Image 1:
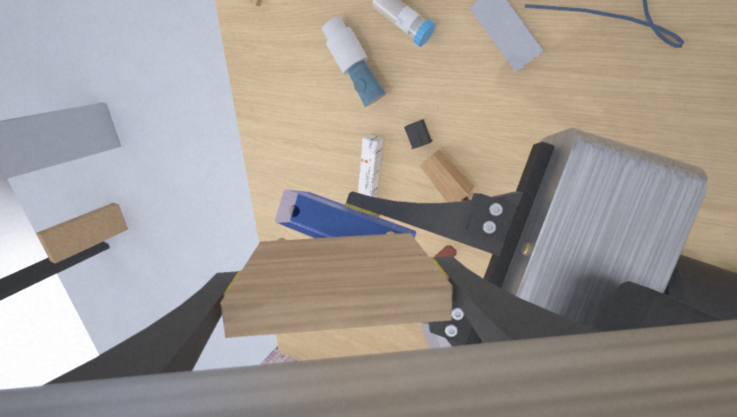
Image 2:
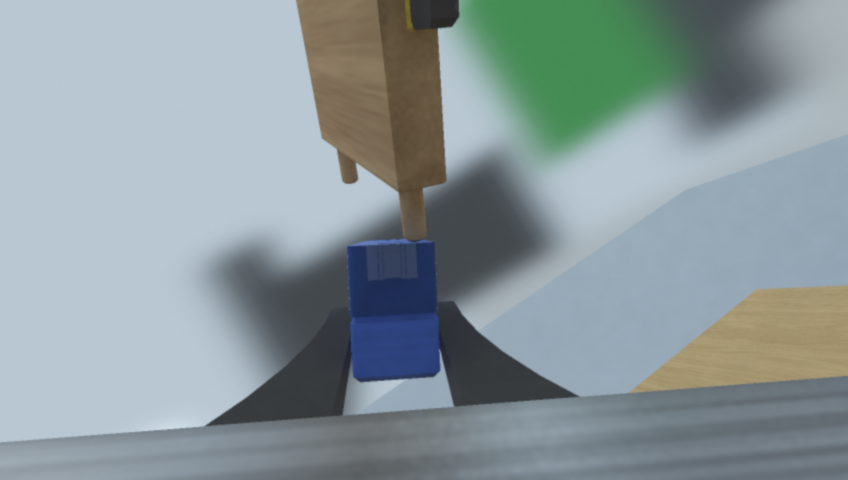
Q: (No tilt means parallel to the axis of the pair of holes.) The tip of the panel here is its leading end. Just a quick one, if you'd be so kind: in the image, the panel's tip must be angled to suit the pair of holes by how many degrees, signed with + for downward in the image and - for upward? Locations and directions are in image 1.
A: +16°

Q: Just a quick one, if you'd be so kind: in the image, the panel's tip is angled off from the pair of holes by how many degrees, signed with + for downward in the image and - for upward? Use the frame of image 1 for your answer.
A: -16°

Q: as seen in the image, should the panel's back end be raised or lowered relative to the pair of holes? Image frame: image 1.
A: it should be raised.

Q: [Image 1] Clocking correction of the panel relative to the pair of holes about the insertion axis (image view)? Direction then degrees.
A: CW 20 deg

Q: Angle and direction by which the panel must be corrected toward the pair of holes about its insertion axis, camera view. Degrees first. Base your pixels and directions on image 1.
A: 20° clockwise

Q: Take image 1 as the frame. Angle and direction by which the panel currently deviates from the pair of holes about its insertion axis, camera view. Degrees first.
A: 20° counterclockwise

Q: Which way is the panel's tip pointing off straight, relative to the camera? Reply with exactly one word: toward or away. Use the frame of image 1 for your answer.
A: away

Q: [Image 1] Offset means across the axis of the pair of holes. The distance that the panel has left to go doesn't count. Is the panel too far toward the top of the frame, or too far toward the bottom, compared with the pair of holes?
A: Too far toward the bottom

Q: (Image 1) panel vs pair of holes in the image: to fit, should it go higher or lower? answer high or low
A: high

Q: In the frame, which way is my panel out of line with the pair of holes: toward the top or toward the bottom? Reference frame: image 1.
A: bottom

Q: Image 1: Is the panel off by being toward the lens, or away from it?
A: Toward the lens, 2.2 mm.

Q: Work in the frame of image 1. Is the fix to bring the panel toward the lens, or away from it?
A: Away from the lens, 2.2 mm.
